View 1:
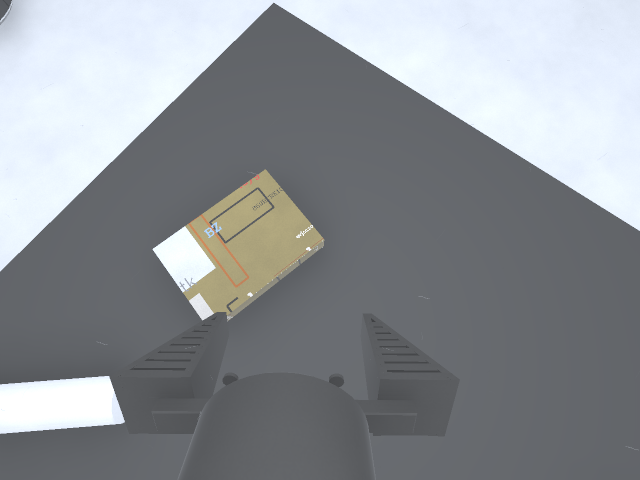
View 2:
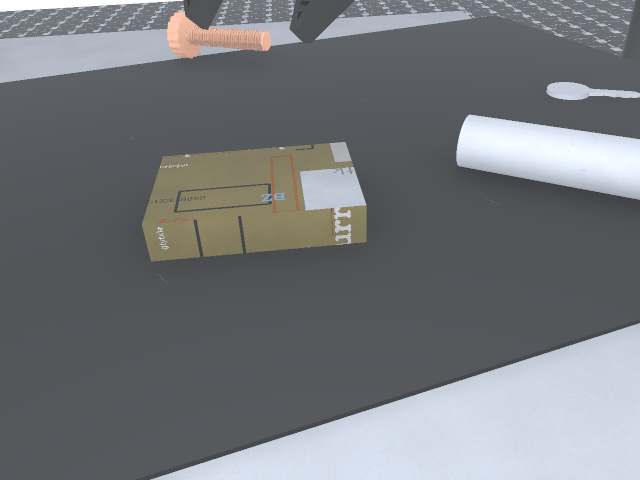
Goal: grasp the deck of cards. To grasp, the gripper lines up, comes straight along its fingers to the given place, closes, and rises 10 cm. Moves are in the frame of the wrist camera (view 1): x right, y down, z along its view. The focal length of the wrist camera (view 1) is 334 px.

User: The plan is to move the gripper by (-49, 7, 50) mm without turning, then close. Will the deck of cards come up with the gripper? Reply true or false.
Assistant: false

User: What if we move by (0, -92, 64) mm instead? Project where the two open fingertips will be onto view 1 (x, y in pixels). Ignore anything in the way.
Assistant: (253, 164) and (349, 165)

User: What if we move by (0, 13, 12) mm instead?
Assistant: (234, 342) and (358, 343)

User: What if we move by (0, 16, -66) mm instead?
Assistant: (165, 434) and (389, 436)

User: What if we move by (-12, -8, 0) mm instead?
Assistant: (203, 307) and (337, 308)
